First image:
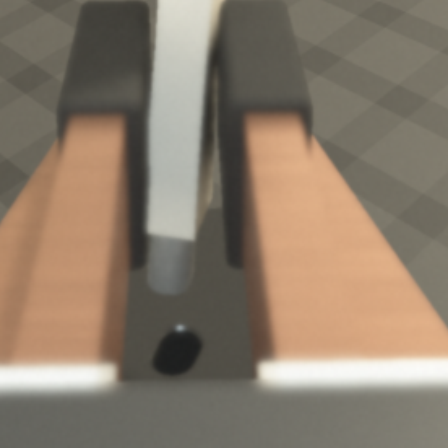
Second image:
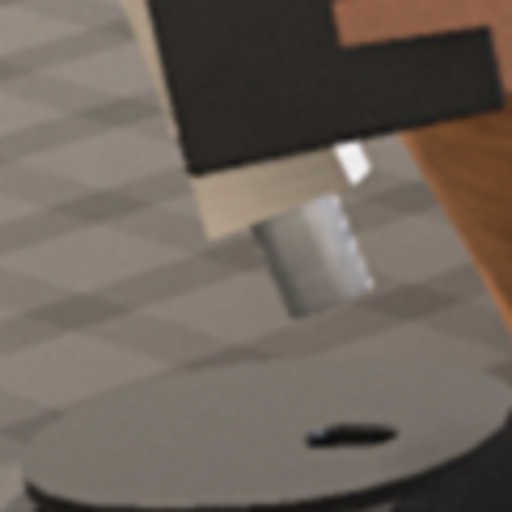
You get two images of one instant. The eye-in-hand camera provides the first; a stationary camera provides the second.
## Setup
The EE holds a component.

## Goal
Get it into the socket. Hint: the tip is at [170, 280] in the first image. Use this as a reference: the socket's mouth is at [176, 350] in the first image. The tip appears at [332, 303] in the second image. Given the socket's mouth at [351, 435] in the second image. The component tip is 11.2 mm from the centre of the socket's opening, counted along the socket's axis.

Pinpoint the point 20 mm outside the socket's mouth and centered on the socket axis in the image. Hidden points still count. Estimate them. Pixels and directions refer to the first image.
[163, 221]
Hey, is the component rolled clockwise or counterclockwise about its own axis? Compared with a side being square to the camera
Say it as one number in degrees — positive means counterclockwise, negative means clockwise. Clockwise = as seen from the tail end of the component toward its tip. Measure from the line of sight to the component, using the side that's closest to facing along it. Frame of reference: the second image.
-16
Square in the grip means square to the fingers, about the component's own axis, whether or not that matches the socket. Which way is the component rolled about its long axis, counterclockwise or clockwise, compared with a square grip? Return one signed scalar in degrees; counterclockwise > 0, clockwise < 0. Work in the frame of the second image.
-11
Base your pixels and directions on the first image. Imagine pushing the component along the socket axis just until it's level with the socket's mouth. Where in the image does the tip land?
[177, 350]
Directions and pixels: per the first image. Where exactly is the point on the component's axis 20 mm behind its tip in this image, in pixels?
[183, 120]
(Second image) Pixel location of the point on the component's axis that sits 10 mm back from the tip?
[282, 187]
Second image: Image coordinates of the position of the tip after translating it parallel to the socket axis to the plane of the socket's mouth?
[352, 435]
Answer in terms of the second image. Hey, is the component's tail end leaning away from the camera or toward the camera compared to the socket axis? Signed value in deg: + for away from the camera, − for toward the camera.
9
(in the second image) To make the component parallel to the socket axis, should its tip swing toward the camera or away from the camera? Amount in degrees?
Away, 9 deg
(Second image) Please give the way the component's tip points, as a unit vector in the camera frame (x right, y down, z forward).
[0.38, 0.89, 0.23]
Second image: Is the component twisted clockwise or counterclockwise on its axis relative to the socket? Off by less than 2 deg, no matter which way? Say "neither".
Counterclockwise
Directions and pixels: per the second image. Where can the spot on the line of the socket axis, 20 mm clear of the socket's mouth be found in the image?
[315, 197]
